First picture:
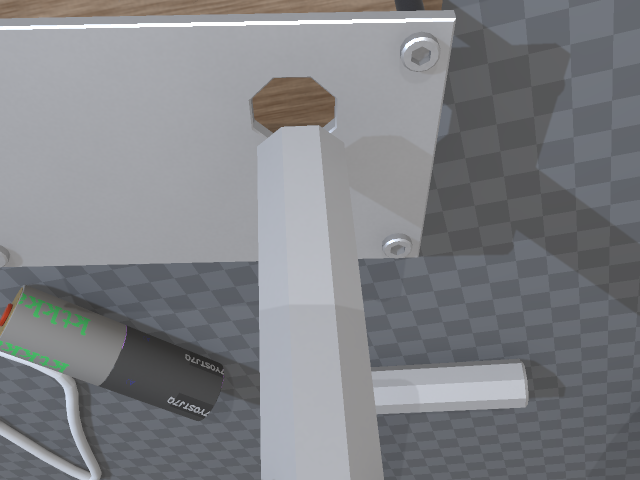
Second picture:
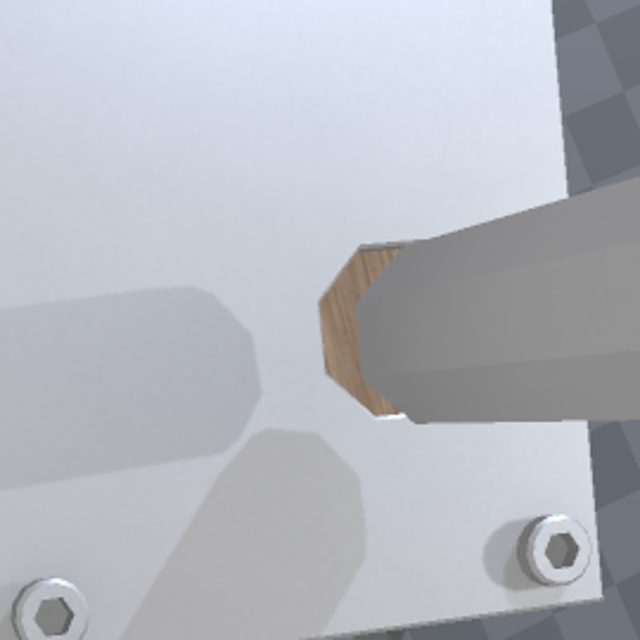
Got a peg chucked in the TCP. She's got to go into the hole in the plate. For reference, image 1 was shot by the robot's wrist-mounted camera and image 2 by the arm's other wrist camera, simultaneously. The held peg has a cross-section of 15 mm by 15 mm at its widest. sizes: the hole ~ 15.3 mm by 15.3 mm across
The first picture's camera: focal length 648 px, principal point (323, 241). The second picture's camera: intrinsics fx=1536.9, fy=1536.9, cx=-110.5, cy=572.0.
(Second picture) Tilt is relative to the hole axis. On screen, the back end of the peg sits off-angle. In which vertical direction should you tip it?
Up

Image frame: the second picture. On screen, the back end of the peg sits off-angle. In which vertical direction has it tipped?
Down

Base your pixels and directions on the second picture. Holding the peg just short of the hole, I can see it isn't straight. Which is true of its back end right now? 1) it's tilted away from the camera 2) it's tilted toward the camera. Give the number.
2

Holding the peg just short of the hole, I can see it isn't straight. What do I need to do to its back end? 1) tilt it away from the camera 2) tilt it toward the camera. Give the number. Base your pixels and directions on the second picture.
1

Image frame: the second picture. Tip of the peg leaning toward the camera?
No

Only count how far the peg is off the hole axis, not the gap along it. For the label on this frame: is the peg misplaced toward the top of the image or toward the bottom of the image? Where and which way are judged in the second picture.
Bottom

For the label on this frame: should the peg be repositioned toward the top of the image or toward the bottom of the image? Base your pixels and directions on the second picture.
Top

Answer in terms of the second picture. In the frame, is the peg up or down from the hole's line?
It's down from the line in the frame.

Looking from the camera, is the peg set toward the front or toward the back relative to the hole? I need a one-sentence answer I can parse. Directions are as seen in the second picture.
It is set toward the front.

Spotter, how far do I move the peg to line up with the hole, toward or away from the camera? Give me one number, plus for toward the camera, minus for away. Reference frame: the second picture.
-1.8 mm

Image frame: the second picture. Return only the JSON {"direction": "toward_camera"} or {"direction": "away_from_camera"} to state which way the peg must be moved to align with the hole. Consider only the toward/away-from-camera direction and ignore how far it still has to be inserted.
{"direction": "away_from_camera"}
